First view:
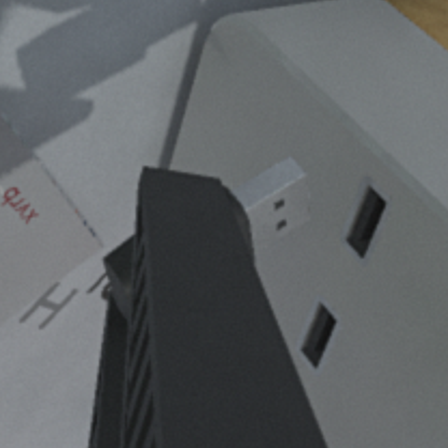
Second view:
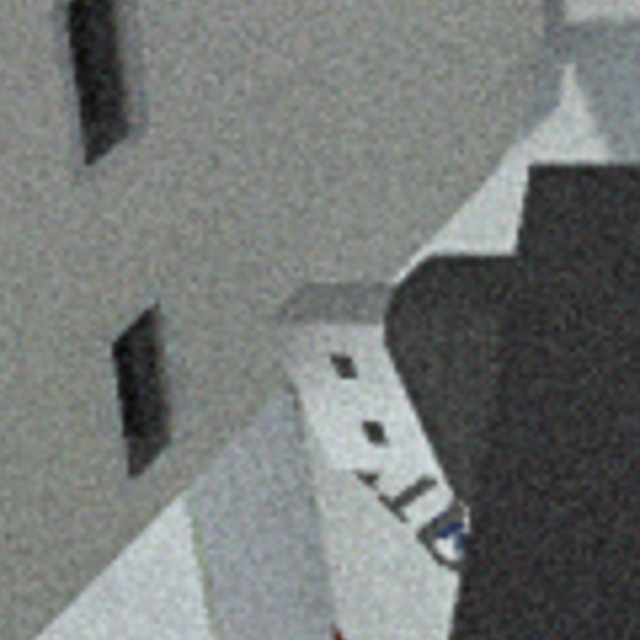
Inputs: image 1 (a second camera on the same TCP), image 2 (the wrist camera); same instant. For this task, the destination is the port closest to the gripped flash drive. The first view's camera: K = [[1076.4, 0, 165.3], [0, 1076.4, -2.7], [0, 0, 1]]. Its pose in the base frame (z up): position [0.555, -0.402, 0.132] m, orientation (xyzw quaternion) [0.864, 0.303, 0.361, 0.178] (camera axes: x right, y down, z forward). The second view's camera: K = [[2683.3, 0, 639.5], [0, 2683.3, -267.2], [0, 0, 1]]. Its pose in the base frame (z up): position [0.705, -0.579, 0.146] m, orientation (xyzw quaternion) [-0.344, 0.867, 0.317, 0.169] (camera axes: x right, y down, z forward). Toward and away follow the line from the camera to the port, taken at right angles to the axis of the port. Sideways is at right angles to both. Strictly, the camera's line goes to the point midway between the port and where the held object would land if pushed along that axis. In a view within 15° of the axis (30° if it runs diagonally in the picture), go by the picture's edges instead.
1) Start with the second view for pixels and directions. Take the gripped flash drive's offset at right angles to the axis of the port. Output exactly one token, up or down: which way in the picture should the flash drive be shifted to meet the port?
down
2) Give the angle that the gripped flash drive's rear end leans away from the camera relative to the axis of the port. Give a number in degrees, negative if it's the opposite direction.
-18.9
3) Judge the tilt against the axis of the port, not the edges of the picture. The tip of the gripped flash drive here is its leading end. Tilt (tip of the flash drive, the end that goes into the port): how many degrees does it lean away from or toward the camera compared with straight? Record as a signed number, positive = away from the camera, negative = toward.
18.9°
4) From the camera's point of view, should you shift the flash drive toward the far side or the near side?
The near side
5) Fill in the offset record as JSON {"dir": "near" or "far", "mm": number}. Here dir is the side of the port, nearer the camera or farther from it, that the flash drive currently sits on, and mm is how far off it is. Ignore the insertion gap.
{"dir": "far", "mm": 7}
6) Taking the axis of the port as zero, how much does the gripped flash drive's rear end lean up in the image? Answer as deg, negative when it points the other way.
14.3
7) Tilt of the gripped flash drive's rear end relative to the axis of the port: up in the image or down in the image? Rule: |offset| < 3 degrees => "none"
up
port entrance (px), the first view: [365, 221]
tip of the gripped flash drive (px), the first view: [301, 187]
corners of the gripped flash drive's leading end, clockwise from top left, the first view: [290, 154], [307, 172], [311, 219], [294, 201]
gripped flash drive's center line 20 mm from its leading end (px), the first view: [195, 251]
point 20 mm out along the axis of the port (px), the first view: [267, 251]
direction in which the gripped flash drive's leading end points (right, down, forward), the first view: [0.85, -0.44, 0.30]
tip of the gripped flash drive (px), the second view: [317, 375]
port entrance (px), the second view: [144, 390]
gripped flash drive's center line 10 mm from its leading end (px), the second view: [429, 380]
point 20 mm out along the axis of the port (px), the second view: [397, 509]
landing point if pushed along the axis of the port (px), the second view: [228, 335]
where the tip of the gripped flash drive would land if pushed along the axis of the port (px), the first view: [336, 178]
